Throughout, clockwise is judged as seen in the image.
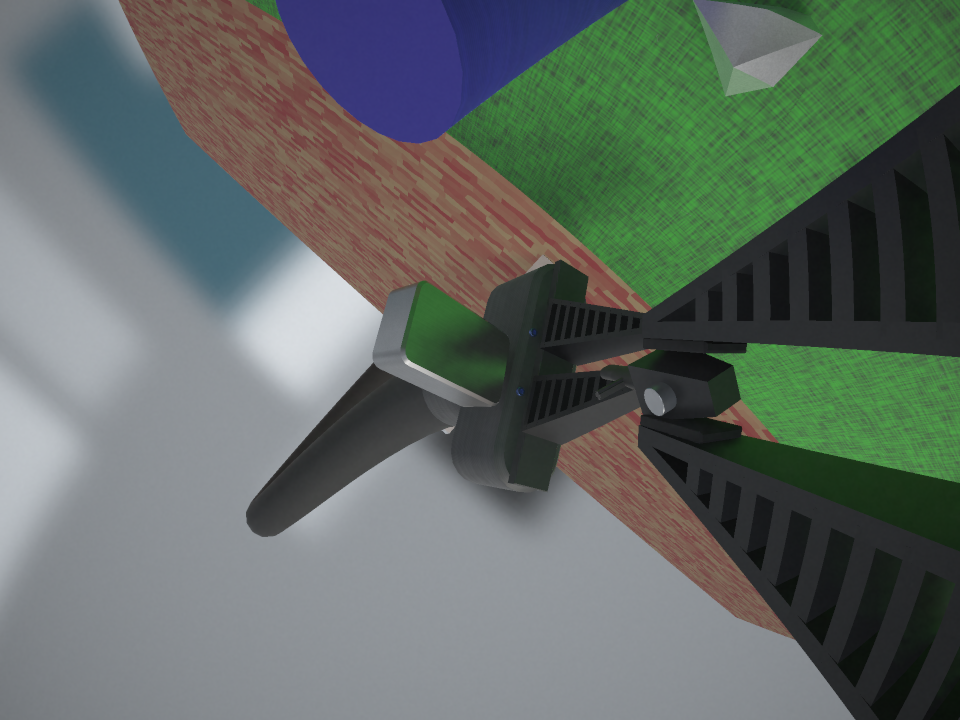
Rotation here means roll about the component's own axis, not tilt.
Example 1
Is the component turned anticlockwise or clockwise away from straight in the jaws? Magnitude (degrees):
23° anticlockwise
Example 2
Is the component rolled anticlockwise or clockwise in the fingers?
anticlockwise
